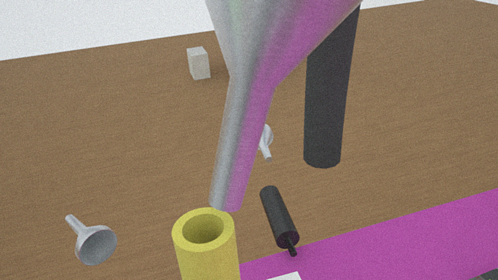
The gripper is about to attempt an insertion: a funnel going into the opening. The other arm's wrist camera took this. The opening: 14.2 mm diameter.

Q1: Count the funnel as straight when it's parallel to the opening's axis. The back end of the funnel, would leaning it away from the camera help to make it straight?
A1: No
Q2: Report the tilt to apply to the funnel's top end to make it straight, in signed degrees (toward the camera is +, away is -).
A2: +8°
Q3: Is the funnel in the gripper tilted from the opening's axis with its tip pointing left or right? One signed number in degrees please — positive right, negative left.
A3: -18
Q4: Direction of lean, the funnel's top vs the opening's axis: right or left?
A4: Right
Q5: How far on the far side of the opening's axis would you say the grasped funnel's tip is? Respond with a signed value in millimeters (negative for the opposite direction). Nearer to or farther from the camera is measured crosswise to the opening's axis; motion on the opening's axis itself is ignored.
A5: -5
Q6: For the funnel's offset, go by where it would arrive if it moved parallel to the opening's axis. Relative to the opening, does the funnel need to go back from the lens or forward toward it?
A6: Back from the lens, 5 mm.
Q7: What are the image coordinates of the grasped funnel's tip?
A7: [224, 202]
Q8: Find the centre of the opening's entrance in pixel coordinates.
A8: [203, 228]
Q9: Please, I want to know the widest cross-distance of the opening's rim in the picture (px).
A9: 43
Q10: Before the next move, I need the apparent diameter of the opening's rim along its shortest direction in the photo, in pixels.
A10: 29
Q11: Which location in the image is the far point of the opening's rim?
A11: [201, 214]
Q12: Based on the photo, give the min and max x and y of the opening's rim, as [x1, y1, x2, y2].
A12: [181, 213, 224, 243]
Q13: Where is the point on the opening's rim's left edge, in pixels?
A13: [181, 231]
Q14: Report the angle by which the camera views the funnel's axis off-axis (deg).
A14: 61
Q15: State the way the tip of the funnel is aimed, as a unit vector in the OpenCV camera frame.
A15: [-0.23, 0.92, 0.33]
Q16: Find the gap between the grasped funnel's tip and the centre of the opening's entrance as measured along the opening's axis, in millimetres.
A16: 13
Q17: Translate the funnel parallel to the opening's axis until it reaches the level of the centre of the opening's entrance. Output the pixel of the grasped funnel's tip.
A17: [228, 233]
